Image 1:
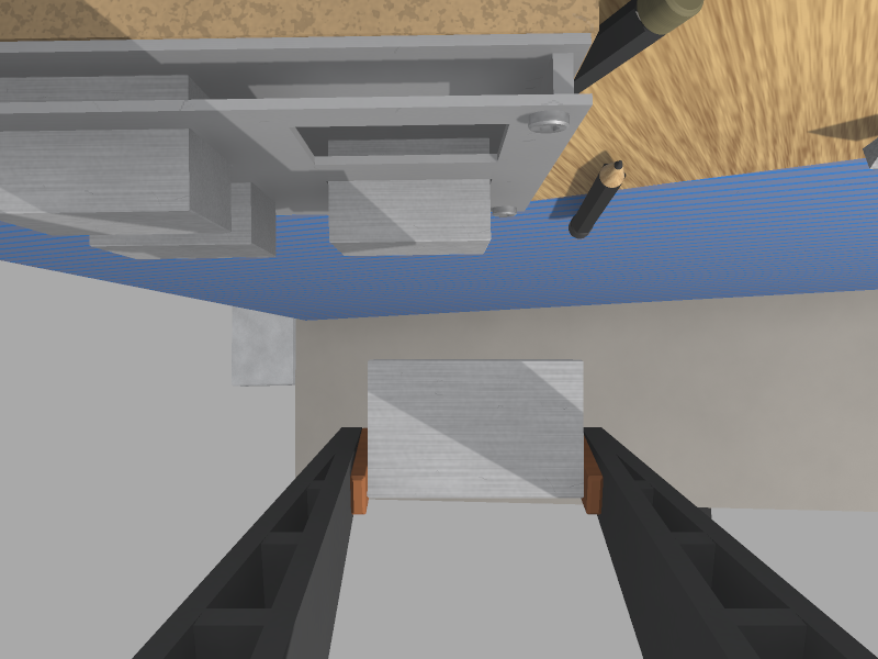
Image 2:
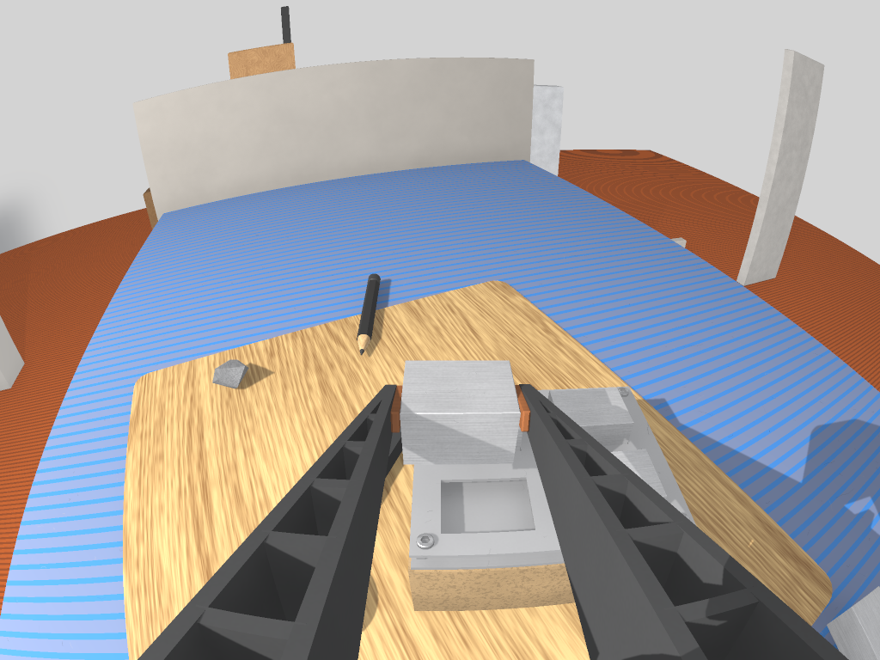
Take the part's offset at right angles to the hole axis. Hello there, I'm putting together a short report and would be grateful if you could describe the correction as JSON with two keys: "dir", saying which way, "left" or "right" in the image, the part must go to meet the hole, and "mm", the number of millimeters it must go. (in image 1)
{"dir": "left", "mm": 11}
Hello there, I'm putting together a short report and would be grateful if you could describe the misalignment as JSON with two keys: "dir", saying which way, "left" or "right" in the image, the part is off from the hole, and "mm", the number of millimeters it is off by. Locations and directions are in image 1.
{"dir": "right", "mm": 11}
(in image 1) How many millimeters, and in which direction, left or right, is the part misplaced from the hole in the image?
11 mm, right
